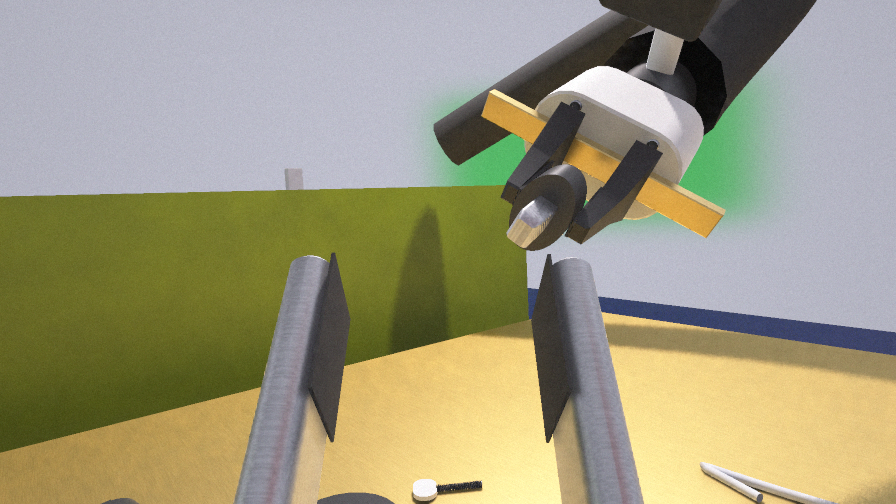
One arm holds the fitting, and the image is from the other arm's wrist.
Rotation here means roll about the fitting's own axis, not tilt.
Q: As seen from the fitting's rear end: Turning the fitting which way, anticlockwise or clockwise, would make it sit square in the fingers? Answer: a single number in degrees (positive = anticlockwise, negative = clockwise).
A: -6
